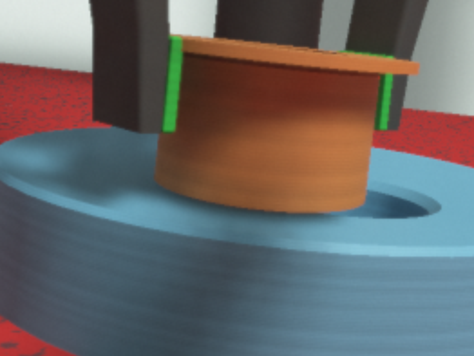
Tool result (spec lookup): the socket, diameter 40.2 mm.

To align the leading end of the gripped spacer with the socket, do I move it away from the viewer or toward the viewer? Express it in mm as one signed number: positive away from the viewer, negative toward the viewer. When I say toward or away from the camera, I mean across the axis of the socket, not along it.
14.6
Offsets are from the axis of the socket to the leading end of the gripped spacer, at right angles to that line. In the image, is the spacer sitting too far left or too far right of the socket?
Left
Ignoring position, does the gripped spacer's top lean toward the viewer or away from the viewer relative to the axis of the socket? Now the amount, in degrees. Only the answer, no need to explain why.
0°
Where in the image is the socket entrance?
(332, 191)
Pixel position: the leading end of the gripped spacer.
(259, 186)
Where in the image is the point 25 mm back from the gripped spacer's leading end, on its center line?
(274, 54)
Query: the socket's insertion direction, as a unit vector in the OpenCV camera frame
[-0.10, 0.99, 0.04]
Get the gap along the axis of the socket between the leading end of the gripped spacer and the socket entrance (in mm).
2.2 mm
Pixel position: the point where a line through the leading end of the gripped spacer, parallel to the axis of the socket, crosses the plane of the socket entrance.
(258, 197)
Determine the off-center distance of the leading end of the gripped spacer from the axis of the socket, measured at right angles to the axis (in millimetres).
20.4 mm
